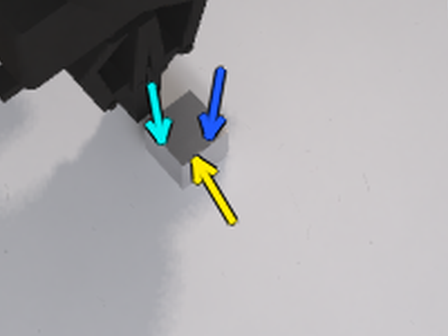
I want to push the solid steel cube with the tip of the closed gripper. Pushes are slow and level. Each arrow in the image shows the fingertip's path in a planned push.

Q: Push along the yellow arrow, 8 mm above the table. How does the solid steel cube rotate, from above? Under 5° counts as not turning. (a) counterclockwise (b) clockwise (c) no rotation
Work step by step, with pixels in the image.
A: The push goes from (232, 220) to (196, 160).
In the image, it goes mostly up.
The center of mass is at (186, 140). Projected to the push's height, it's at (186, 145).
The push's line passes through the center of mass.
Pushing up, through the center of mass, slides it with almost no turn.
Answer: c
